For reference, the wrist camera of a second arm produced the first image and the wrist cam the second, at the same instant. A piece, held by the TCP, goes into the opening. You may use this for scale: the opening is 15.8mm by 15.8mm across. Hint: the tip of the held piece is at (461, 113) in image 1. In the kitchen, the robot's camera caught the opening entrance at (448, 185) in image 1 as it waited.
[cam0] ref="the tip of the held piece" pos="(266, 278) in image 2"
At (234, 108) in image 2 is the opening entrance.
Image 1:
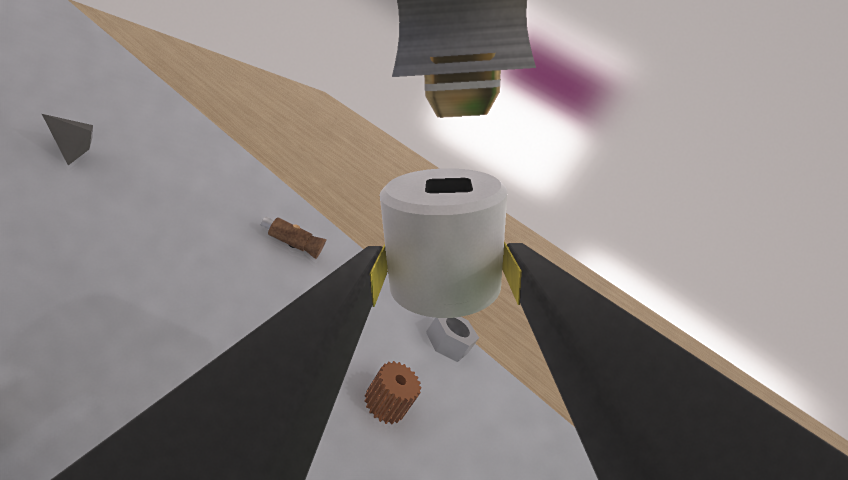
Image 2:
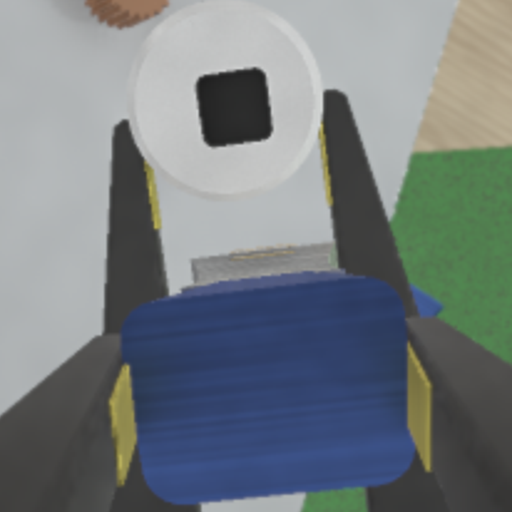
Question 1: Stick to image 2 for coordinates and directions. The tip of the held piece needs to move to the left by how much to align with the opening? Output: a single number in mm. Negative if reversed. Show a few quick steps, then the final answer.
Tip at (266, 278), opening at (234, 108)
Gap along the axis ≈ 27.2 mm
Pushed straight in, it lands at (264, 248)
Its miss has a component of 31.1 px to the right
Scale that way ≈ 4.45 px/mm
Offset = 31.1 / 4.45 = 7.0 mm
=> 7.0

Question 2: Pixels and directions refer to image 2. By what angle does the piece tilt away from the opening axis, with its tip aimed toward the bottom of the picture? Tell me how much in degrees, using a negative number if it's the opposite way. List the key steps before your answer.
Tip at (266, 278)
50 mm back along its center line: (268, 368)
If it were straight, that would be at (273, 368)
The difference has a component of 0.7 px toward the bottom of the picture
At about 6.45 px/mm, that's 0.7 / 6.45 = 0.1 mm
Its back end leans asin(0.1 / 50) = 0° that way
=> 0

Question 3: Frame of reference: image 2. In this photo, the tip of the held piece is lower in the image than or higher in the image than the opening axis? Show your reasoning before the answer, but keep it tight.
Tip at (266, 278), opening at (234, 108)
Gap along the axis ≈ 27.2 mm
Pushed straight in, it lands at (264, 248)
Its miss has a component of 140.1 px toward the bottom of the picture
Scale that way ≈ 4.46 px/mm
Offset = 140.1 / 4.46 = 31.4 mm
=> lower

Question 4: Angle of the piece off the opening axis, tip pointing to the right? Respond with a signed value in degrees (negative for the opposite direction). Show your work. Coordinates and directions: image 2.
Tip at (266, 278)
50 mm back along its center line: (268, 368)
If it were straight, that would be at (273, 368)
The difference has a component of 4.9 px to the left
At about 6.89 px/mm, that's 4.9 / 6.89 = 0.7 mm
Its back end leans asin(0.7 / 50) = 1° that way, so its tip points to the right
=> 1

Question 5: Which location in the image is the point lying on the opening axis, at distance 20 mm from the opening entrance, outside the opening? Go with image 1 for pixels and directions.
(447, 123)

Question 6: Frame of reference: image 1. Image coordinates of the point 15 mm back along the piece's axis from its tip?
(460, 35)

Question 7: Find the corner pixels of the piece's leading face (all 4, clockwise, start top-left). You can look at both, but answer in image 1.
(437, 111), (483, 108), (488, 115), (436, 118)

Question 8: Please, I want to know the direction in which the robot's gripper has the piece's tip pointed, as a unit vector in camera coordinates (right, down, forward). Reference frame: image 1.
[0.06, 0.89, 0.46]

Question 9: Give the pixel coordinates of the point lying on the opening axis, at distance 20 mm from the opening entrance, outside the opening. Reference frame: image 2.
(232, 115)

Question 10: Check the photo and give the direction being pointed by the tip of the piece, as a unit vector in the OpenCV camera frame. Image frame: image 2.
[0.03, -0.30, 0.95]

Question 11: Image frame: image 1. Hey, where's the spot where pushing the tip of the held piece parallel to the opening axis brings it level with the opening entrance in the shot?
(461, 224)
